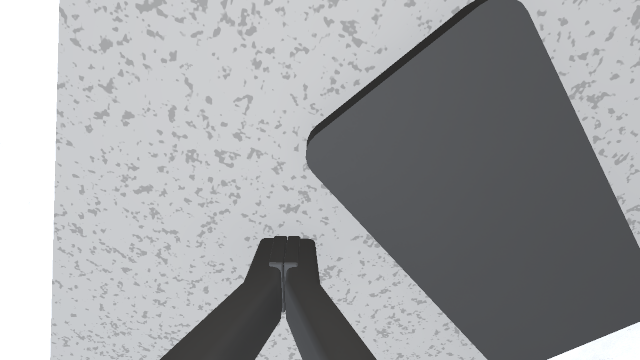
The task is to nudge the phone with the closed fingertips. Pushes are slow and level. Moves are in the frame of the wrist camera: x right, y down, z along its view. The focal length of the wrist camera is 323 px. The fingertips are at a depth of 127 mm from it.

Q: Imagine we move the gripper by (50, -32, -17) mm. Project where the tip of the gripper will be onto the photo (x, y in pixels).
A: (431, 176)

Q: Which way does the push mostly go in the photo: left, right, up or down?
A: right

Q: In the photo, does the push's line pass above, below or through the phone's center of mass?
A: Above it

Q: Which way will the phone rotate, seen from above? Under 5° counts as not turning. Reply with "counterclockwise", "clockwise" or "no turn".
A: clockwise
